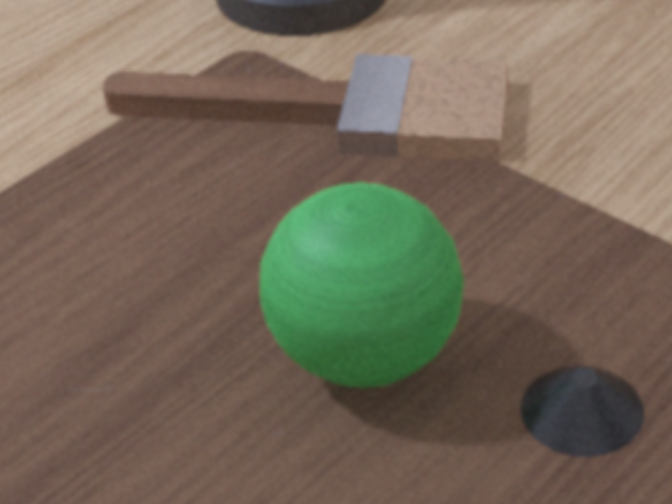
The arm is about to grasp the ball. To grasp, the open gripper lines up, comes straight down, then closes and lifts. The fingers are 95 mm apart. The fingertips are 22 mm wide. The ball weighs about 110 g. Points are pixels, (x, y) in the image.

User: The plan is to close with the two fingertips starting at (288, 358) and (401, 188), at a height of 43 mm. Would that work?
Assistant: Yes
